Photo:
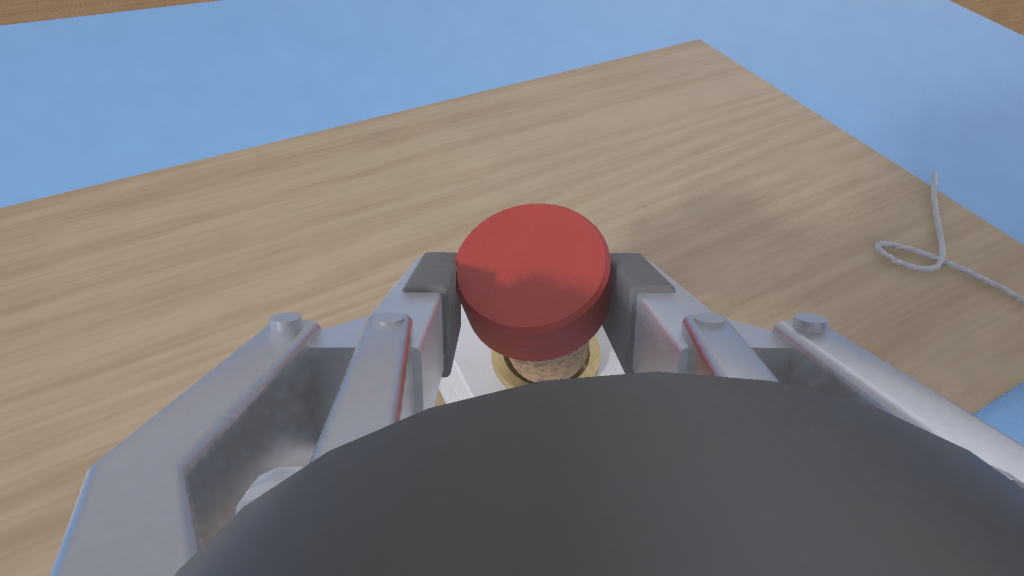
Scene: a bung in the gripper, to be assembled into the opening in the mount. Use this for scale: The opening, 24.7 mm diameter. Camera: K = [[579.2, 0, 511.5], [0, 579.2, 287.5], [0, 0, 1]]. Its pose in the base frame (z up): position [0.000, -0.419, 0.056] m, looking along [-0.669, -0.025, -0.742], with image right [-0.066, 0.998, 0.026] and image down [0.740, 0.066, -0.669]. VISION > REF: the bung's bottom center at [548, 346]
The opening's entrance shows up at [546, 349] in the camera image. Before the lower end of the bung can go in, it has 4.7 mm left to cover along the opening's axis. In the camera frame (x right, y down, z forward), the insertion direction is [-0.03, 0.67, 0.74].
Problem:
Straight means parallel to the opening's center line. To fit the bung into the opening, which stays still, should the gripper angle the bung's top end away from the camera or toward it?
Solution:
Angle the top end 10 degrees away from the camera.

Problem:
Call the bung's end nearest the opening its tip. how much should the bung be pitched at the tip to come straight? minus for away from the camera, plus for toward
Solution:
+10°

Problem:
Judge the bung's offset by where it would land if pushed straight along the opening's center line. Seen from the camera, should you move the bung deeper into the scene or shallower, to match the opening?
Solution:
Deeper

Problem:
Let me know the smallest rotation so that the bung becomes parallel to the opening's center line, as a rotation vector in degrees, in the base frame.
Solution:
[-10, -10, 0]

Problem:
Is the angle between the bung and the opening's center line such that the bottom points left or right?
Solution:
Right

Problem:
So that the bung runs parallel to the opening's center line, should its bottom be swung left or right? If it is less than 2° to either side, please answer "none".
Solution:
Left
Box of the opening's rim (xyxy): [502, 315, 589, 387]
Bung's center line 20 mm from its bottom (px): [540, 309]
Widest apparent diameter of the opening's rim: 88 px
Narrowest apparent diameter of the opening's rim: 71 px
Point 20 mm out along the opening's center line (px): [551, 303]
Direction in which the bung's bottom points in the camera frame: [0.15, 0.54, 0.83]
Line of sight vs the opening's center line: 36°
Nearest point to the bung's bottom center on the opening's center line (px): [547, 339]
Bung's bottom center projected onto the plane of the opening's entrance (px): [547, 356]
